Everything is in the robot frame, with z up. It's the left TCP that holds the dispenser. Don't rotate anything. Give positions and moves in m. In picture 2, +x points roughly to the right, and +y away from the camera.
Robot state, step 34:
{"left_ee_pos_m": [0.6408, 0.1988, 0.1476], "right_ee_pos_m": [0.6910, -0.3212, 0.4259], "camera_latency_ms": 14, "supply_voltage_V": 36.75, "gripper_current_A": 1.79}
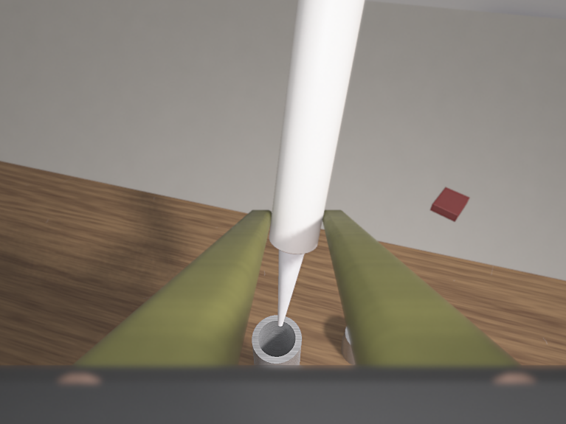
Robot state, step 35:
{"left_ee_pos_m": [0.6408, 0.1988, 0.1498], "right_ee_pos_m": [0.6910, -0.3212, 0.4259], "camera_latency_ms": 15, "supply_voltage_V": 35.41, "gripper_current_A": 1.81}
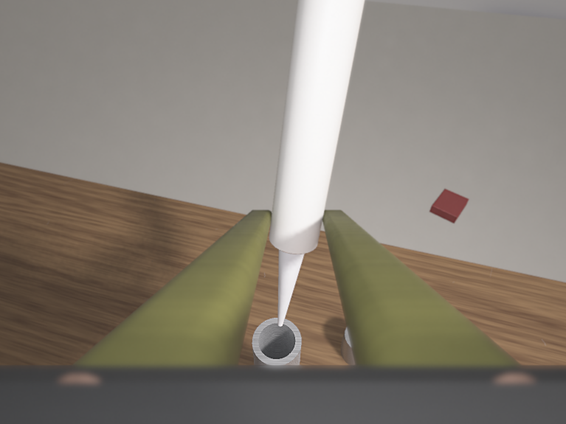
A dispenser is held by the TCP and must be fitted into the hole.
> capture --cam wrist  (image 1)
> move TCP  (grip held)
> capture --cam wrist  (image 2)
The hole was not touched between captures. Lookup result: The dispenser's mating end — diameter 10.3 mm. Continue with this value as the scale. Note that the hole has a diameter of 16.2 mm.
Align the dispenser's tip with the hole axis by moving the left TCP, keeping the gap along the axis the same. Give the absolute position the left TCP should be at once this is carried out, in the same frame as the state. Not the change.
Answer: [0.6393, 0.1999, 0.1498]
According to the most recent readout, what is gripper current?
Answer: 1.81 A
